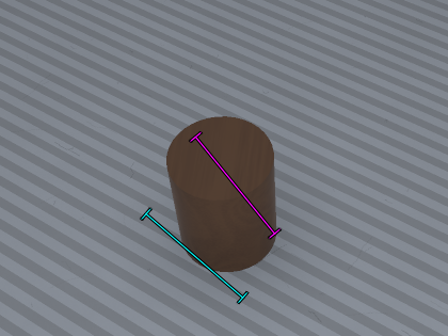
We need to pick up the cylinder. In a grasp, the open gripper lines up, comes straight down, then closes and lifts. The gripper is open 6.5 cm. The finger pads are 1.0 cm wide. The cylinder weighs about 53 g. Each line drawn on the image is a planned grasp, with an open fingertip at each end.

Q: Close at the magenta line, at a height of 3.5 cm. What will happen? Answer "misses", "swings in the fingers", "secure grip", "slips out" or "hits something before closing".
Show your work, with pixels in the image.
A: Open fingertips: (195, 136) and (274, 233)
Way in: clear.
The fingers overlap it by 2.1 cm from their tips.
Width at the pads: 4.3 cm
Once gripped, the pads press on it about 10° from head-on.
Weight: about 53 g
Center of mass: (224, 196), 0.5 cm horizontally from the middle of where it's gripped
The pads can hold that.
Answer: secure grip
